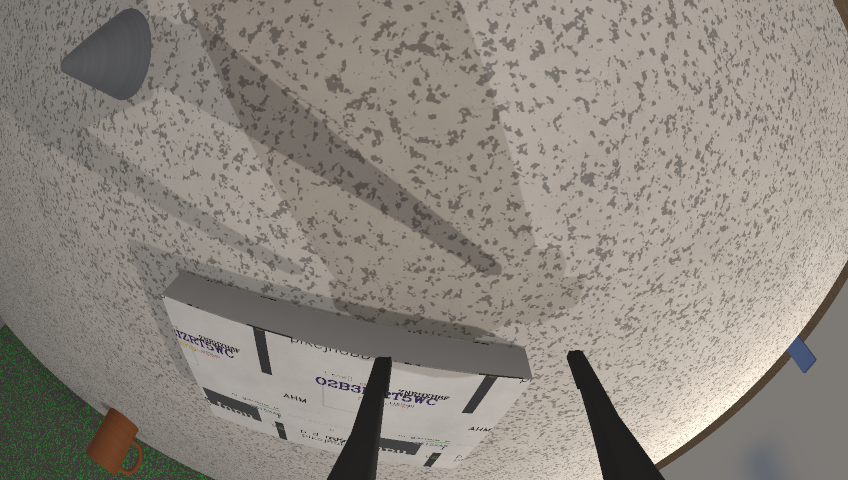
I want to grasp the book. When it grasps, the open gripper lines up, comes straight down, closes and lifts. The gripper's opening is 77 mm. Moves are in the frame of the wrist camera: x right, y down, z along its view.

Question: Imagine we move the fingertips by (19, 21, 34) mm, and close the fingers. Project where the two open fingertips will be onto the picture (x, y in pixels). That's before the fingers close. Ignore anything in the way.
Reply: (434, 372) and (569, 365)

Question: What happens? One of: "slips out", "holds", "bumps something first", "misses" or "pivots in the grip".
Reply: bumps something first

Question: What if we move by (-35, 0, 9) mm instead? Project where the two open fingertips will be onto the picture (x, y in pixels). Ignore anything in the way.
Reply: (318, 349) and (486, 352)

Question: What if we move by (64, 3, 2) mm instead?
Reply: (536, 360) and (667, 342)

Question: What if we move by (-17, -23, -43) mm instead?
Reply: (317, 337) and (581, 334)

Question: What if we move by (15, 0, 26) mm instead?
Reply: (426, 341) and (572, 335)
